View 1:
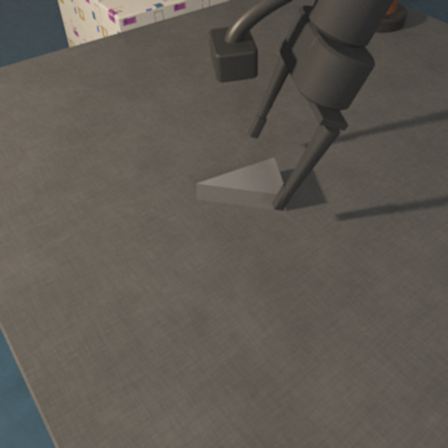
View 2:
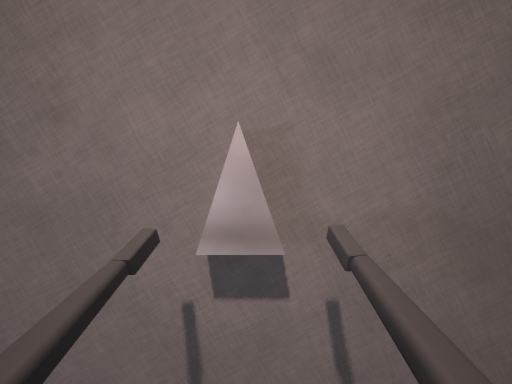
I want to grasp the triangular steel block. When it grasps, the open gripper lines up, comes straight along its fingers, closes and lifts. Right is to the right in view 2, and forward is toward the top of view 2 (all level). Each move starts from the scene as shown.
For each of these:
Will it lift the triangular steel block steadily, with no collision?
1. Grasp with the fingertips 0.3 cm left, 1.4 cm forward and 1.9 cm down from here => Yes.
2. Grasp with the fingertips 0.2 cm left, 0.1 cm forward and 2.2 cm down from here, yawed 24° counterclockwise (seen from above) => Yes.
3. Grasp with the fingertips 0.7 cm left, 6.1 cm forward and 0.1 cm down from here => No.
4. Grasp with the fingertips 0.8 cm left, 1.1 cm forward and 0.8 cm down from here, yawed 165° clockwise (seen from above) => No.
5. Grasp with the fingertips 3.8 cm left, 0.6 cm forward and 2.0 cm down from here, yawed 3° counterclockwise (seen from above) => No.
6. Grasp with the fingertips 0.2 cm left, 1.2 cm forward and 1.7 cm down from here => Yes.
